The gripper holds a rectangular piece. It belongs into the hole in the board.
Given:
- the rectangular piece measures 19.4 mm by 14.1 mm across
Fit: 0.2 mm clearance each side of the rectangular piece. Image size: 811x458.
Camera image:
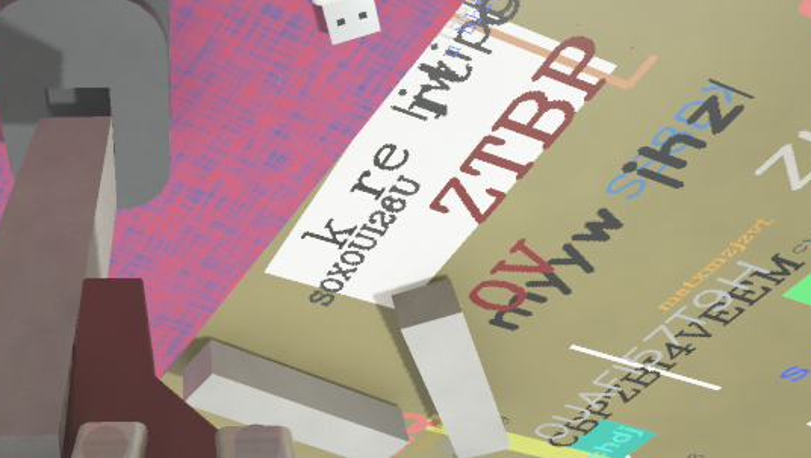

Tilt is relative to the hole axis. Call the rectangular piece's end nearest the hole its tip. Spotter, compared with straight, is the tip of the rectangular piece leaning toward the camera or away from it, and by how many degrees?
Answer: Away from the camera, 13°
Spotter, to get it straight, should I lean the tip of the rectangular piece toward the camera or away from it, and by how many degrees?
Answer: Toward the camera, 13°
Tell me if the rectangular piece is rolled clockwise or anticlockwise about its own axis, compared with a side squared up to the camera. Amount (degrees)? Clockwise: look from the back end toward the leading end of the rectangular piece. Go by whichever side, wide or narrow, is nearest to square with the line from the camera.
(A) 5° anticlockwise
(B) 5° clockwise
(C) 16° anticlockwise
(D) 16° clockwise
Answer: C
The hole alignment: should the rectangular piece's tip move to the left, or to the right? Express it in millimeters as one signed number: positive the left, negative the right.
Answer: 1
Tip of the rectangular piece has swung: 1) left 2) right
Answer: 2
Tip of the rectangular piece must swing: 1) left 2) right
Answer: 1
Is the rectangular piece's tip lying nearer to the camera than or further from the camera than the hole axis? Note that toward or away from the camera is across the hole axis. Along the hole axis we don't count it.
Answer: nearer
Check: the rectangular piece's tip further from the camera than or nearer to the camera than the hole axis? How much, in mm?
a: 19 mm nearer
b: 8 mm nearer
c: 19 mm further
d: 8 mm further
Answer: b
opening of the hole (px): (80, 123)
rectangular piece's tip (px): (79, 161)
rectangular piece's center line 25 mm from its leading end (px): (64, 223)
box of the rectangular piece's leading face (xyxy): [39, 116, 116, 204]
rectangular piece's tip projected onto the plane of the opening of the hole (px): (89, 96)
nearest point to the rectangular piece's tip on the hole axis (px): (69, 190)
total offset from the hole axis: 8 mm
